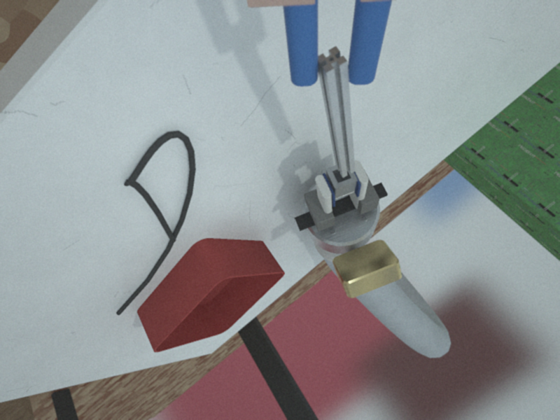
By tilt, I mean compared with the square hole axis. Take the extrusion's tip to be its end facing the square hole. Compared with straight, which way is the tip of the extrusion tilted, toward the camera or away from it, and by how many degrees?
Away from the camera, 3°
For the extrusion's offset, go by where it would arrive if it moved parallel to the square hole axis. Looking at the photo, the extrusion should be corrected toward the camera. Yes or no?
No
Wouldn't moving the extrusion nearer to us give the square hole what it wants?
No
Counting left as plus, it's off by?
-2.3 mm
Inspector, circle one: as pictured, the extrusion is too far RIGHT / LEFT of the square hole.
Right
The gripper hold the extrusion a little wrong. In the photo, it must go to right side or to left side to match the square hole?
Left side
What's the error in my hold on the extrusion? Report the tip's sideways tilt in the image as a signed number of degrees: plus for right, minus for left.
7°
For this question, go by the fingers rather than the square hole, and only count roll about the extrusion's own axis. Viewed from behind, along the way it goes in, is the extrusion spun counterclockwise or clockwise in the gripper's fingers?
counterclockwise
